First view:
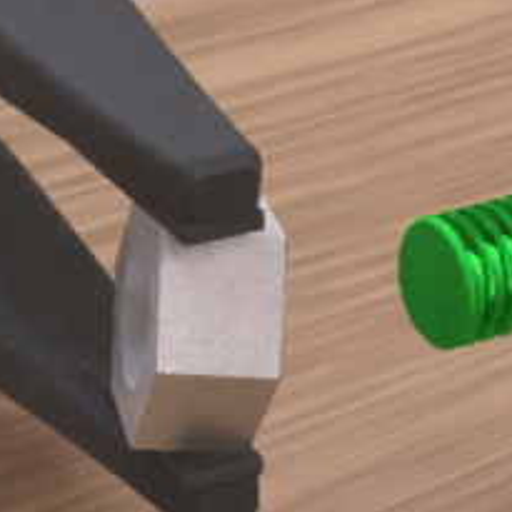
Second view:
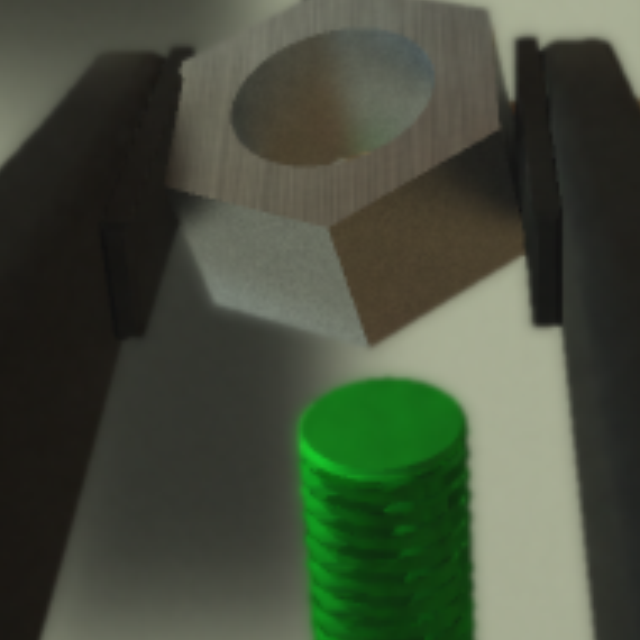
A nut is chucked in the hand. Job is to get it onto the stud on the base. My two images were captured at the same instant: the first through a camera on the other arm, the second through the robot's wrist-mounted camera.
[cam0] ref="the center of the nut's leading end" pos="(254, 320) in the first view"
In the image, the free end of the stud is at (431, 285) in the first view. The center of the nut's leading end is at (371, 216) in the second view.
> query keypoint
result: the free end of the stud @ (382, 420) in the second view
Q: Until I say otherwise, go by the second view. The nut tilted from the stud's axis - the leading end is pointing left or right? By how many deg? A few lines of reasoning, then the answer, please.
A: Leading end at (371, 216)
10 mm back along its center line: (343, 127)
If it were straight, that would be at (365, 105)
The difference has a component of 23.2 px left
At about 12.53 px/mm, that's 23.2 / 12.53 = 1.9 mm
Its back end leans asin(1.9 / 10) = 11° that way, so its leading end points right
So: 11° right
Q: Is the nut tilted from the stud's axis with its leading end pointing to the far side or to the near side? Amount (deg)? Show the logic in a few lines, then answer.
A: If it were straight, the nut would be seen about 63° from end-on
It's seen about 47° from end-on
Its back end leans 63 - 47 = 16° to the near side, so its leading end points to the far side
So: 16° to the far side
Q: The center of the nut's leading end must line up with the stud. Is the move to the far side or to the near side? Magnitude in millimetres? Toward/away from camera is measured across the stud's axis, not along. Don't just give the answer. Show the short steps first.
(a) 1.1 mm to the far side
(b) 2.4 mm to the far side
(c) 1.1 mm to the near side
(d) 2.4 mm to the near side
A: The second view: leading end at (371, 216), stud at (382, 420)
The first view: leading end at (254, 320), stud at (431, 285)
Let g be the gap along the axis, d the offset away from the second view's camera, and s the offset to the right in the second view
s ≈ 0.0 mm
In the second view it looks 16.7 mm out along the axis: 0.83 g + 0.56 d = 16.7
In the first view it looks 19.8 mm out along the axis: 0.86 g - 0.46 d + 0.22 s = 19.8
Solving: g = 21.7 mm, d = -2.4 mm
So: b
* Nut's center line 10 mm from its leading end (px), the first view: (167, 315)
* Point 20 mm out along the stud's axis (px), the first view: (278, 323)
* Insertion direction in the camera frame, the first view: [0.89, -0.29, 0.35]
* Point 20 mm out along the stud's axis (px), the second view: (371, 222)
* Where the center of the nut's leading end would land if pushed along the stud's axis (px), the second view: (383, 435)
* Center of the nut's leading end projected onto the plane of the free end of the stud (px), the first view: (420, 278)
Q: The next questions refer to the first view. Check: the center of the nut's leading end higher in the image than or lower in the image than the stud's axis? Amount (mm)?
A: 1.0 mm higher
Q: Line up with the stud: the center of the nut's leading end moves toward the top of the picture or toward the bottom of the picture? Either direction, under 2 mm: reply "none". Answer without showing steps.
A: none
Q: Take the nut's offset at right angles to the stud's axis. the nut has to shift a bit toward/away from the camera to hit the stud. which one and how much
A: toward, 2.1 mm
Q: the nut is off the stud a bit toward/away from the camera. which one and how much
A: away, 2.1 mm
